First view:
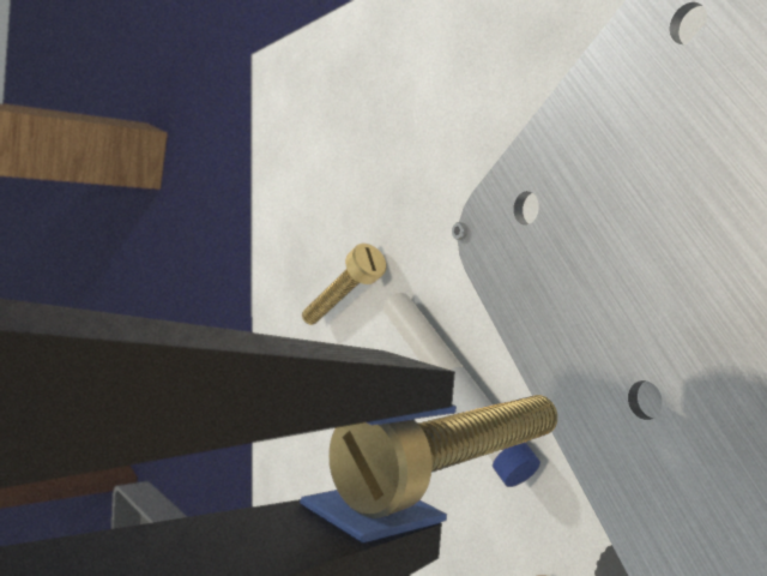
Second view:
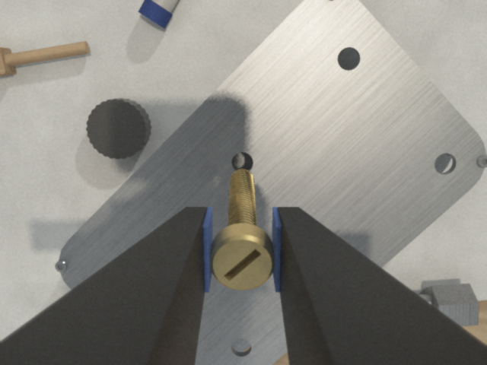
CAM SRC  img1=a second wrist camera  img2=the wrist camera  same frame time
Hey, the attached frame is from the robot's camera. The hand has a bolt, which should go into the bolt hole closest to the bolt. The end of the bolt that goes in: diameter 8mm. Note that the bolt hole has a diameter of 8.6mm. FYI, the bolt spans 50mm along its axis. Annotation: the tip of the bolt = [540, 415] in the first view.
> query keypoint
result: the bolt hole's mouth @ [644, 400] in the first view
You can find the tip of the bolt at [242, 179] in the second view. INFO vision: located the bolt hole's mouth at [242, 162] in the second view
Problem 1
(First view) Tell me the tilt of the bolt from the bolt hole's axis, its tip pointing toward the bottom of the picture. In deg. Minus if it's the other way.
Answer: -4
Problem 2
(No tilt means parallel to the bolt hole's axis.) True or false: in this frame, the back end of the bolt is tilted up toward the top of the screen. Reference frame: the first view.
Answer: False
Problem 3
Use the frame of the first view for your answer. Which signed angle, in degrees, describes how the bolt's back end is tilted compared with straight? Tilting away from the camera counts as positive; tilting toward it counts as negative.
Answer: -11°
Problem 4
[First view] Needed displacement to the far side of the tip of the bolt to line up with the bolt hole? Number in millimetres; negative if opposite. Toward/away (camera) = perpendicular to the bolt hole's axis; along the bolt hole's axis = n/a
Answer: 0.0
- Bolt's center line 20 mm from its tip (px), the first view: [481, 431]
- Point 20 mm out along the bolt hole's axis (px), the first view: [585, 408]
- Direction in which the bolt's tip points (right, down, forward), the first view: [0.66, -0.02, 0.75]
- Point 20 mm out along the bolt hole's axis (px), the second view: [242, 172]
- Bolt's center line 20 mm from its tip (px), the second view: [242, 207]
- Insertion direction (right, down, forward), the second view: [0.00, -0.20, 0.98]
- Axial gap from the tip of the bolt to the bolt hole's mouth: 33.6 mm
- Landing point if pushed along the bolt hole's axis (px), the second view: [242, 162]
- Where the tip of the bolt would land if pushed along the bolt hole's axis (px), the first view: [644, 400]
